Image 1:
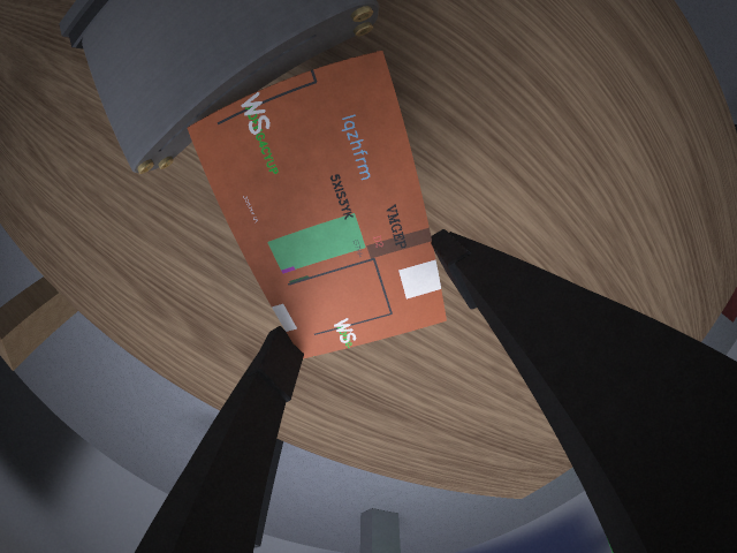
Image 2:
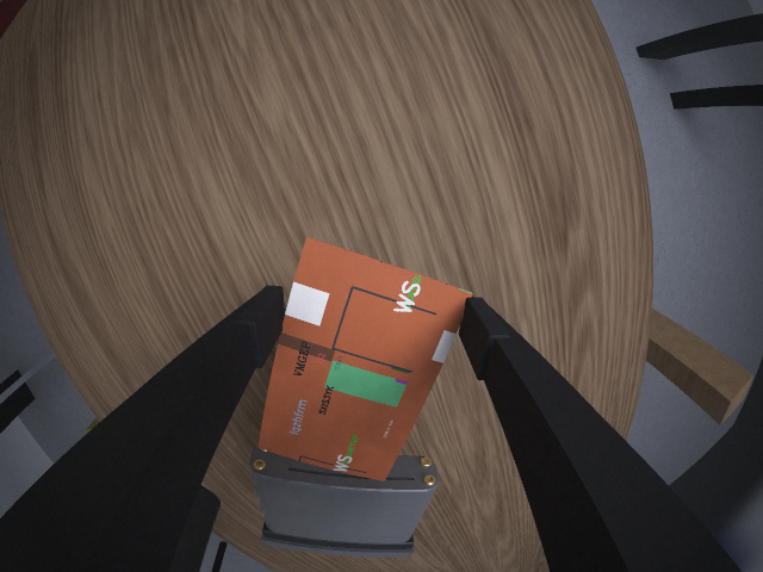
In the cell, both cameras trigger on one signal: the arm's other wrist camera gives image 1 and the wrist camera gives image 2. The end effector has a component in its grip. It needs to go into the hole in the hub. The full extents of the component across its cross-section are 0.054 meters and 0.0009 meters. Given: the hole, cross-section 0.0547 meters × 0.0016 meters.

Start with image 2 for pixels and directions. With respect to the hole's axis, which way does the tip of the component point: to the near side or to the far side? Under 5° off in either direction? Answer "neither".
near side
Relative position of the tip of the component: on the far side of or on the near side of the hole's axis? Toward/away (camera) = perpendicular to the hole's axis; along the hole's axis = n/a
near side
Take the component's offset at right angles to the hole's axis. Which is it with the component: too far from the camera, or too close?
Too close to the camera, 1.5 mm.
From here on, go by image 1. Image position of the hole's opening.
[226, 92]
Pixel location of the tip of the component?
[276, 83]
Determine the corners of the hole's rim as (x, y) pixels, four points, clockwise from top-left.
[159, 149], [312, 35], [314, 37], [162, 149]
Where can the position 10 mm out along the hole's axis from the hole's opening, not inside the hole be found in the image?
[242, 121]
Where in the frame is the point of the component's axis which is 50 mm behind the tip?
[338, 253]
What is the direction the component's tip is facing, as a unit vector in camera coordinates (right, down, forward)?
[-0.28, -0.81, -0.51]
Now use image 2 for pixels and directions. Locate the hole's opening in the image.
[351, 476]
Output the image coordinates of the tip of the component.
[321, 466]
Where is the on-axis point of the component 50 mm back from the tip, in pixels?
[356, 368]
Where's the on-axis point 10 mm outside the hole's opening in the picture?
[353, 463]
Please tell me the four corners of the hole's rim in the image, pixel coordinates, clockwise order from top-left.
[290, 467], [412, 477], [412, 480], [289, 470]
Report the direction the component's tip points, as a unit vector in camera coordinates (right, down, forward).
[-0.33, 0.92, 0.20]
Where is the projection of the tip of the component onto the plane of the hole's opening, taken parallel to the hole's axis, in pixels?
[321, 476]
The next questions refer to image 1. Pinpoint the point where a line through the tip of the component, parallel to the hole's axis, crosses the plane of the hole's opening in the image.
[264, 62]
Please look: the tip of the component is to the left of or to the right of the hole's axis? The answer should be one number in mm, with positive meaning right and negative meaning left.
12.2
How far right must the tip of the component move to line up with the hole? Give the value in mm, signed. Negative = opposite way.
-12.2
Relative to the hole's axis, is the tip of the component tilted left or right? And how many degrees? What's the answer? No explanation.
right, 9°
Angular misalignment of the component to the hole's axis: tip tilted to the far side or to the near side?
near side
